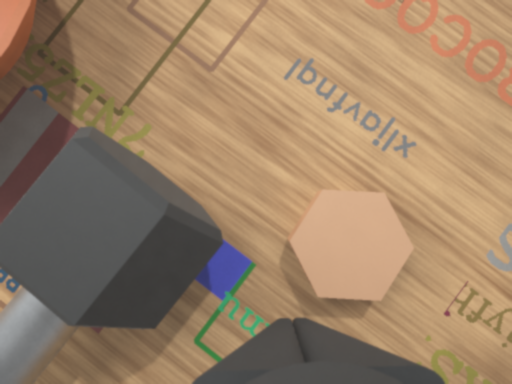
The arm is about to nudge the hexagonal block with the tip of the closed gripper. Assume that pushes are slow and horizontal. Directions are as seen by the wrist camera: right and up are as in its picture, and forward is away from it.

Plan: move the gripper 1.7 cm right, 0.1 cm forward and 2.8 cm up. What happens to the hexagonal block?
It slides along with almost no turn.

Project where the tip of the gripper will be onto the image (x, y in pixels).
(333, 267)

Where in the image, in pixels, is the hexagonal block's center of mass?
(347, 242)
